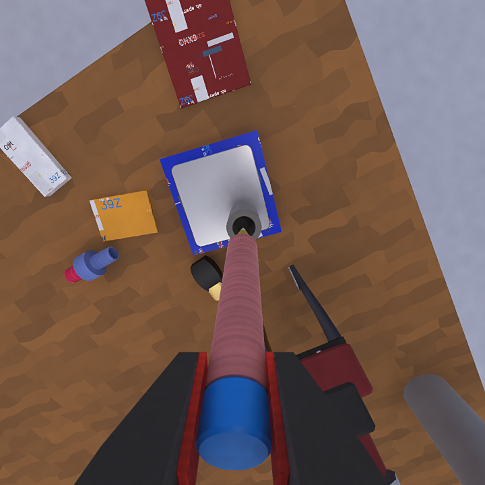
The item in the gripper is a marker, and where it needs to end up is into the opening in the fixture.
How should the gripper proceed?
Tilt the marker's back end 9 deg up in the image, pivoting on its leading end. Move the marker 0.7 mm right and 4.7 mm down in the image. Then guide it straight in.
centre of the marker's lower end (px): (243, 229)
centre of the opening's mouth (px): (243, 227)
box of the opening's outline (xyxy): [232, 216, 255, 238]
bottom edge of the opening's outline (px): (243, 238)
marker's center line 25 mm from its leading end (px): (242, 244)
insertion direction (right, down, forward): [0.00, -0.28, 0.96]
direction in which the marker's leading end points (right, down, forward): [0.02, -0.43, 0.90]
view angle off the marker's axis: 23 deg
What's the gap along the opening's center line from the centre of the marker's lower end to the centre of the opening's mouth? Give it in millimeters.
Hard to tell when looking along the axis: about 15 to 37 mm. A look from the side would help.
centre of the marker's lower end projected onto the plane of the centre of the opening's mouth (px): (243, 222)
